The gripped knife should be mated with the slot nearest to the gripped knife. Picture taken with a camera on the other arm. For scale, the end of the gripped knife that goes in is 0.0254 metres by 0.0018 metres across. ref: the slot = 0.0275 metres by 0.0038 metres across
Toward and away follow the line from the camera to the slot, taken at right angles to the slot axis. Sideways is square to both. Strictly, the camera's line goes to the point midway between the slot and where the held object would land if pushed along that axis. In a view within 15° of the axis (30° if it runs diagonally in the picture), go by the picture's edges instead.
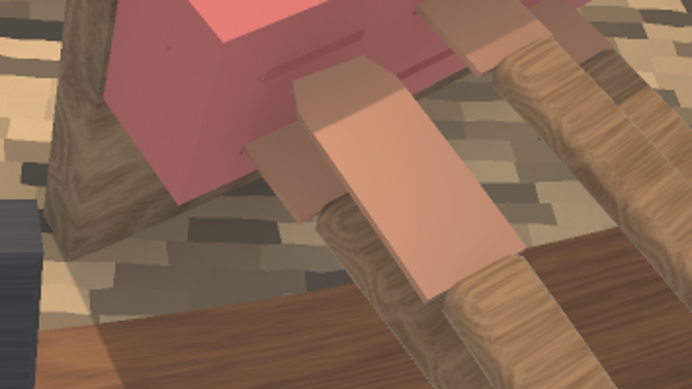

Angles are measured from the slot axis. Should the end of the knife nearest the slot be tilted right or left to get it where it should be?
left
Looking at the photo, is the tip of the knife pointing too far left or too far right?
It's pointing too far right.
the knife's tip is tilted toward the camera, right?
no
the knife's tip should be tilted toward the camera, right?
yes
